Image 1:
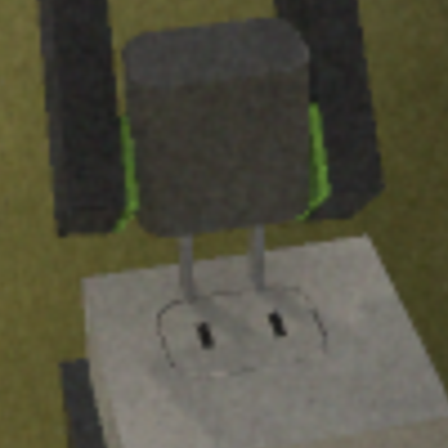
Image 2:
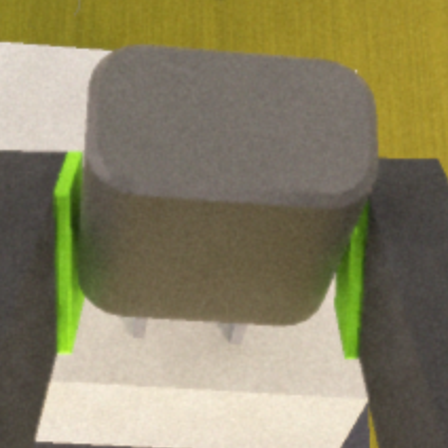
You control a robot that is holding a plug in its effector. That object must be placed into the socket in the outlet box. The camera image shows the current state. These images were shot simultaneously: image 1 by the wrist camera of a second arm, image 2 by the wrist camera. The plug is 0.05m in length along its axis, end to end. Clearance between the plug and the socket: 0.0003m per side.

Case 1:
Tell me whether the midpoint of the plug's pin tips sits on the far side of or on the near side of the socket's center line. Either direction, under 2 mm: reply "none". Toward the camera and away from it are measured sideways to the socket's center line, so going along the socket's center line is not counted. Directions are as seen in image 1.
far side
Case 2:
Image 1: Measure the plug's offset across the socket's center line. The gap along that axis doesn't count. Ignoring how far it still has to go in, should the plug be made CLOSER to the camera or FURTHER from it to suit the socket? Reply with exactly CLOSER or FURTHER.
CLOSER
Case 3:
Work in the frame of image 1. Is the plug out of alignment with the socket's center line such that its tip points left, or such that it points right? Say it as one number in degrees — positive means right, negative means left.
0.0
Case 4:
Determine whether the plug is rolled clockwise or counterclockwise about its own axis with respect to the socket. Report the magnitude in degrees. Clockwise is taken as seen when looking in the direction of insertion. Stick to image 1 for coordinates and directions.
0.0°
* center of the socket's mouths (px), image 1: [241, 330]
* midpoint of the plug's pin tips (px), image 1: [222, 289]
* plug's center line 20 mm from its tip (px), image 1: [219, 197]
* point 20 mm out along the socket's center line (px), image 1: [239, 236]
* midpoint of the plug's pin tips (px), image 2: [187, 320]
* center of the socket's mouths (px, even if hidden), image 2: [183, 241]
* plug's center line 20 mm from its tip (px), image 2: [203, 252]
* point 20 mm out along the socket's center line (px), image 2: [198, 166]
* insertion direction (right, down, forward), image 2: [-0.12, 0.45, 0.89]
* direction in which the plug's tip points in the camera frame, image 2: [-0.12, 0.45, 0.89]
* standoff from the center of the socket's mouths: 0.2 mm
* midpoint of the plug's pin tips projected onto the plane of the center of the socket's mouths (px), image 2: [187, 321]
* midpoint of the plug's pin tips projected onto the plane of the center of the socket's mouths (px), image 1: [222, 290]
